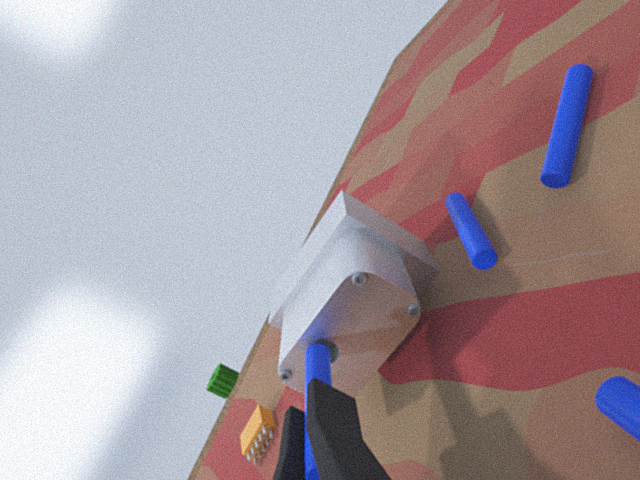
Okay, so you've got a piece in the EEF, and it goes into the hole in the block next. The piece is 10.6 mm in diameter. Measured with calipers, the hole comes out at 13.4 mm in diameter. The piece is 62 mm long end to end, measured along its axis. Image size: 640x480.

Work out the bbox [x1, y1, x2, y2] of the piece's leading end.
[306, 344, 328, 362]

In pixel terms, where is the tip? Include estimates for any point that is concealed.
(317, 353)

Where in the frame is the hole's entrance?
(323, 353)

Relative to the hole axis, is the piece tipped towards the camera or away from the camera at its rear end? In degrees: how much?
0°

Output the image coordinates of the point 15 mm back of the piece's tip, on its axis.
(318, 376)

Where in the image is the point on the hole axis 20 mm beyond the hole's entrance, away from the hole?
(324, 384)

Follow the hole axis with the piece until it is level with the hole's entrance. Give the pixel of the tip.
(317, 349)

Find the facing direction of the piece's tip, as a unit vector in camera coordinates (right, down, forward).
[-0.03, -0.39, 0.92]

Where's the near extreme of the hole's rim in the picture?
(323, 340)

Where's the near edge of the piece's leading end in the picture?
(317, 344)

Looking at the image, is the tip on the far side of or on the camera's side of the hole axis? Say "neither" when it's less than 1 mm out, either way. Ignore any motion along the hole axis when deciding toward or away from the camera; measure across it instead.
camera's side

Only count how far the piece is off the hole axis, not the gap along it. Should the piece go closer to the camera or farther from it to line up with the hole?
Farther
